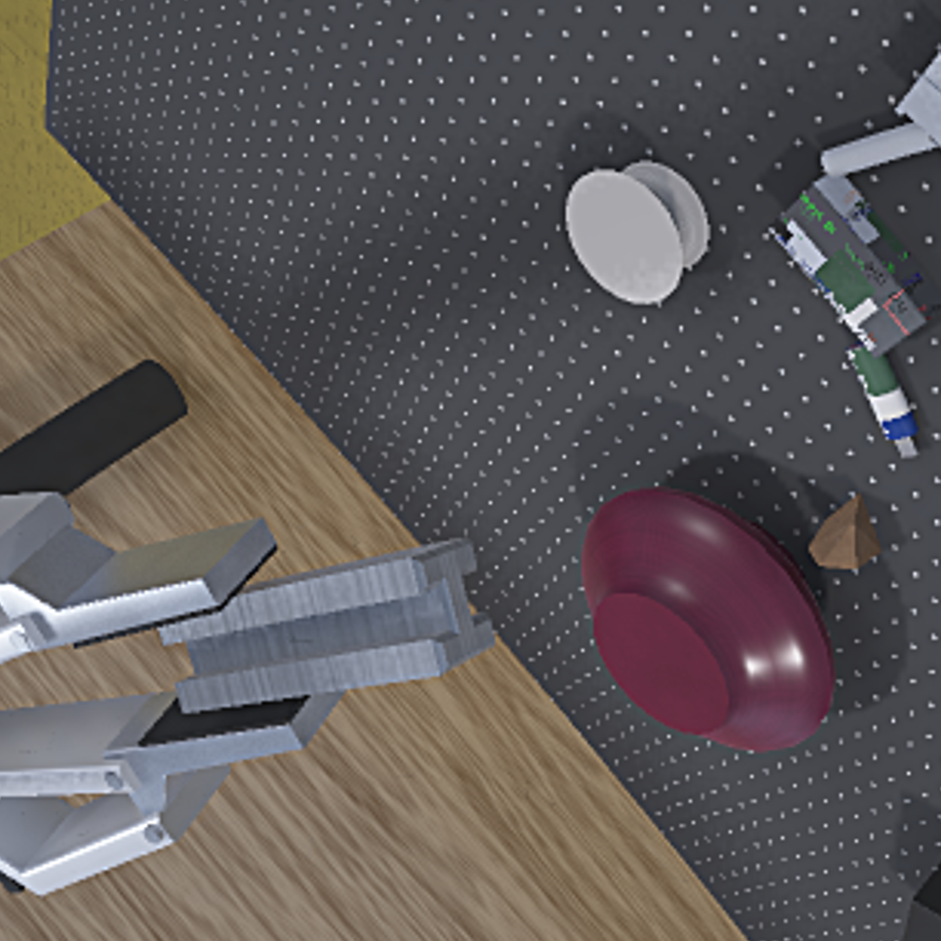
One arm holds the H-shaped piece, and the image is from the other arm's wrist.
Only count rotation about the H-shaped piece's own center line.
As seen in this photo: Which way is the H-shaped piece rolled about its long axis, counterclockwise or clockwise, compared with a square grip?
clockwise
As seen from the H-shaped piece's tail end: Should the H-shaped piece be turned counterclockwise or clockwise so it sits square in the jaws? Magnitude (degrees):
clockwise, 20.2°
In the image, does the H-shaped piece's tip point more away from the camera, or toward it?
toward
